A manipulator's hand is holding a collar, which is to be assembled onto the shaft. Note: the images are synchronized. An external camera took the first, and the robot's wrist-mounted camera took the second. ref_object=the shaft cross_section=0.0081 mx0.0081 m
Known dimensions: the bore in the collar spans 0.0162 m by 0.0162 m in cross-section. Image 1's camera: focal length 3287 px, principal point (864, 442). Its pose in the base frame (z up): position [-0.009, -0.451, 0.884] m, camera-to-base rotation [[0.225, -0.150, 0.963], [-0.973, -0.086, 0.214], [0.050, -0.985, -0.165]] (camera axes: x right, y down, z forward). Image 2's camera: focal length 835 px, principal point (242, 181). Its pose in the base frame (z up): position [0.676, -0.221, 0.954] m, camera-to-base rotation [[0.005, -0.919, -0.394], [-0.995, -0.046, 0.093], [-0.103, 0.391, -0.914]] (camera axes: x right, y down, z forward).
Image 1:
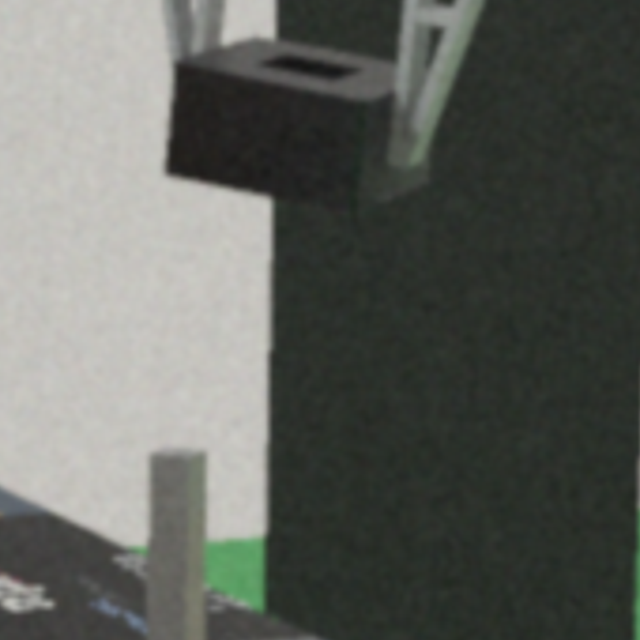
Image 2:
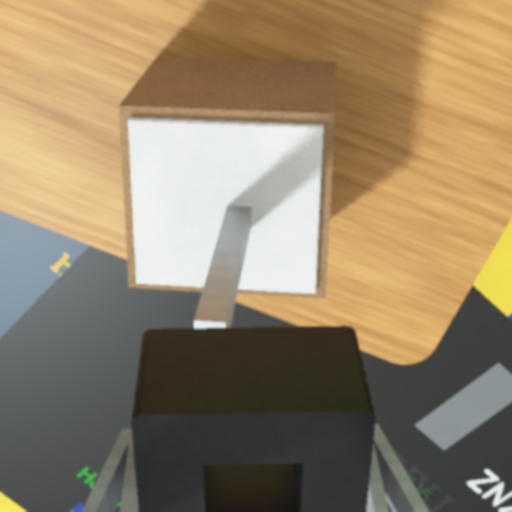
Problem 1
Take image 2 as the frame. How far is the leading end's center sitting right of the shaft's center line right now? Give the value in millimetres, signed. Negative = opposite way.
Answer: 12
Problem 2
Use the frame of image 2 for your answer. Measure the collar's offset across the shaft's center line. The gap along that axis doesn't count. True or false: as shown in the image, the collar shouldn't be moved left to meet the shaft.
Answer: False
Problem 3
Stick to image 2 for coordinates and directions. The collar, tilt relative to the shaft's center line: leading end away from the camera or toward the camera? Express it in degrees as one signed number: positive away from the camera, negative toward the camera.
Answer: -4
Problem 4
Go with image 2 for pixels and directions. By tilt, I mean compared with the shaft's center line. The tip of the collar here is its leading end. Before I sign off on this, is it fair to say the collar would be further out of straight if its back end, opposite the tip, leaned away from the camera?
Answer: Yes
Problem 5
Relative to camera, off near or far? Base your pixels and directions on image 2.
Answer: Near
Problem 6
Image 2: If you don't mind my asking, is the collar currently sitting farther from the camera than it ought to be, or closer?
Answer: closer
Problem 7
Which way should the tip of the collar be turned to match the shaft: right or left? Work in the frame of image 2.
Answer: Right
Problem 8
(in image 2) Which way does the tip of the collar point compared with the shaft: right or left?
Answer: Left
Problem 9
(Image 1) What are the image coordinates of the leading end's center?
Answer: (297, 179)
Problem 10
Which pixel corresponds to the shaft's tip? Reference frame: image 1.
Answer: (178, 451)
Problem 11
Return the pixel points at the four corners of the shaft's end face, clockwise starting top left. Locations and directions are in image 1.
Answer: (149, 453), (167, 446), (207, 450), (189, 457)
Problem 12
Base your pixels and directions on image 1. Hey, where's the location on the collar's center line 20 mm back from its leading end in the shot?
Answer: (308, 75)
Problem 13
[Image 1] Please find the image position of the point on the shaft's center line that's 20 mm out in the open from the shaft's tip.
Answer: (180, 346)
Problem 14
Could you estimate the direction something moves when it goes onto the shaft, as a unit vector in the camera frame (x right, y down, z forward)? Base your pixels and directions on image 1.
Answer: [-0.05, 0.99, 0.16]
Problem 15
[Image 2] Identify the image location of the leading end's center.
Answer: (249, 407)
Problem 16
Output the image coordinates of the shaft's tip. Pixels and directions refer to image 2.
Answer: (209, 335)
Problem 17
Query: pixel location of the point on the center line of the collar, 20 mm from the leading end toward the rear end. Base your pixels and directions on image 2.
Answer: (252, 491)
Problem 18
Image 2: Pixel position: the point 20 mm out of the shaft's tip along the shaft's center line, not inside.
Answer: (197, 382)
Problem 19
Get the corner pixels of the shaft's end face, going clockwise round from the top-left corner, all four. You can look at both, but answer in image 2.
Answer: (193, 320), (225, 322), (225, 349), (194, 347)
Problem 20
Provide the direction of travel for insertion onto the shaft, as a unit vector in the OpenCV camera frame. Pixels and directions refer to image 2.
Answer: [0.10, -0.39, 0.91]
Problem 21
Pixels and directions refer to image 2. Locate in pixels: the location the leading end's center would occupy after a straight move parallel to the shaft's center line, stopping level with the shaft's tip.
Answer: (268, 274)
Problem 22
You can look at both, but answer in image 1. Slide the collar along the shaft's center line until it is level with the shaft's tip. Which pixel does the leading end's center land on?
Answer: (291, 443)
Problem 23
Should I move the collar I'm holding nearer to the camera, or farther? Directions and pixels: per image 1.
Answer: I should move it nearer.
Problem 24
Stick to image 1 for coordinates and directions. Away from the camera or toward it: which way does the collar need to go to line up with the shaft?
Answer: toward
